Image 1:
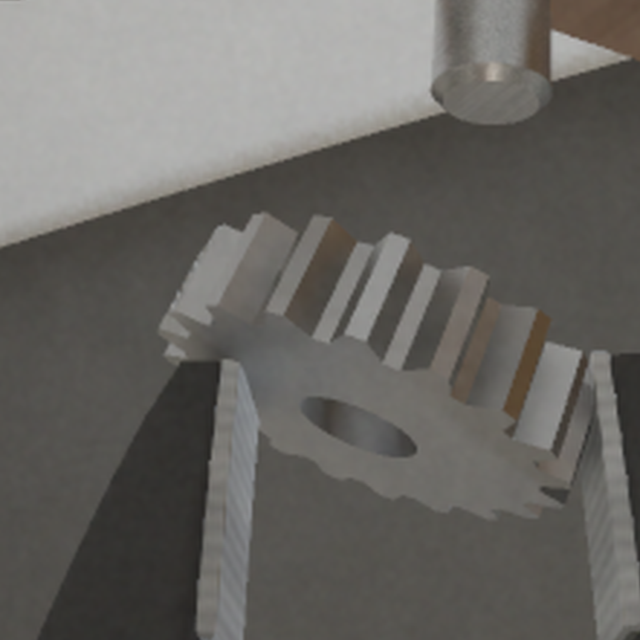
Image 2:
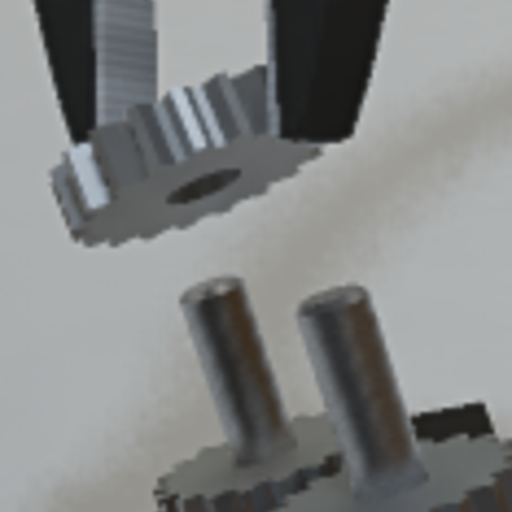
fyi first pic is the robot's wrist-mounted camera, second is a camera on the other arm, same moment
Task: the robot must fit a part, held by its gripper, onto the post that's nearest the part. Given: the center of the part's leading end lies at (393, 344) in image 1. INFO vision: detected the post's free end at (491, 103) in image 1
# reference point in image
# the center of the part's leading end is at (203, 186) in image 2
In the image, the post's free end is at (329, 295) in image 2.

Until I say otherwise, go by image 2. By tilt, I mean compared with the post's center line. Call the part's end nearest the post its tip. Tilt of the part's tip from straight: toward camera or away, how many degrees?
Toward, 20.9°
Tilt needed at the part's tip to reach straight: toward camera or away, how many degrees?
Away, 20.9°
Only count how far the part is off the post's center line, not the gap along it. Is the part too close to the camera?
Yes.
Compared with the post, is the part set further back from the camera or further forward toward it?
Further forward
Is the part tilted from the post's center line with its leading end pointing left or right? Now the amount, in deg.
Right, 5.1°
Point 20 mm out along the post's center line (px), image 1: (486, 286)
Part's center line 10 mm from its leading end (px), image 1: (358, 425)
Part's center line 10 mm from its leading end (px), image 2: (180, 132)
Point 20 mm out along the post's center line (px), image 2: (293, 180)
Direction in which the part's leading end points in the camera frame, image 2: [0.41, 0.90, -0.13]
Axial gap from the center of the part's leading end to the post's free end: 23.8 mm
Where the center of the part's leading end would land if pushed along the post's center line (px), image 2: (248, 323)
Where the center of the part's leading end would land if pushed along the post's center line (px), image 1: (405, 142)
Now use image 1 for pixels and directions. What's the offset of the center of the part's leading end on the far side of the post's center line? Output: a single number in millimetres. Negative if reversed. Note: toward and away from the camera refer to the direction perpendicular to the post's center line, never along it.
+10.9
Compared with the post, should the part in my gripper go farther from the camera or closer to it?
It should go closer to the camera.
